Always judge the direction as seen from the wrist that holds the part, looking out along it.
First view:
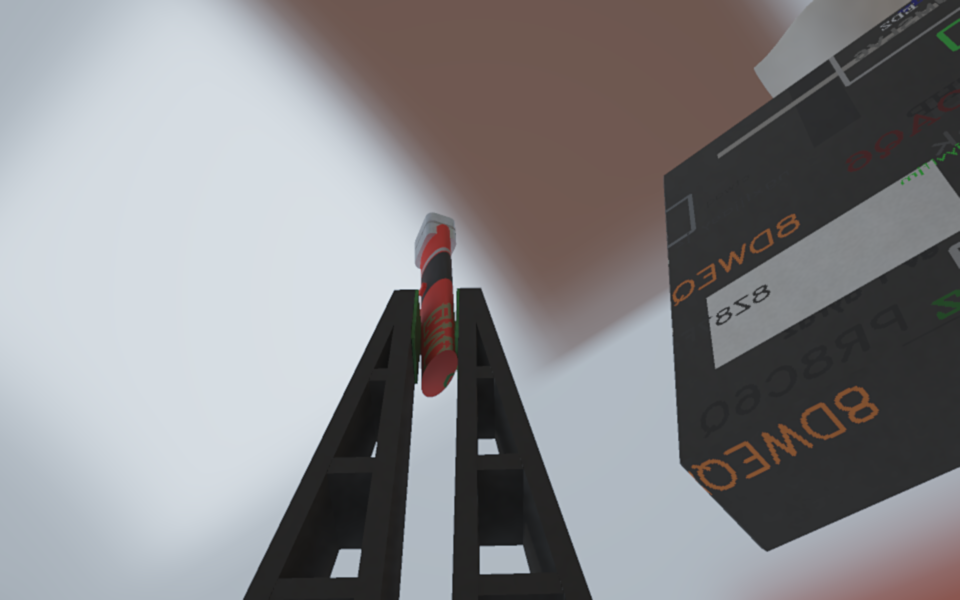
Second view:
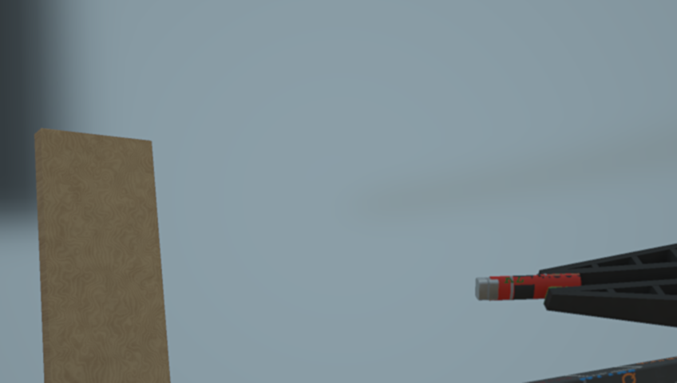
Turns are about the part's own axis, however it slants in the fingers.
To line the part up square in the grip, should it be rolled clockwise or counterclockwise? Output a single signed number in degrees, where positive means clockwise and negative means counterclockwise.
-24

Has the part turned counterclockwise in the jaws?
no
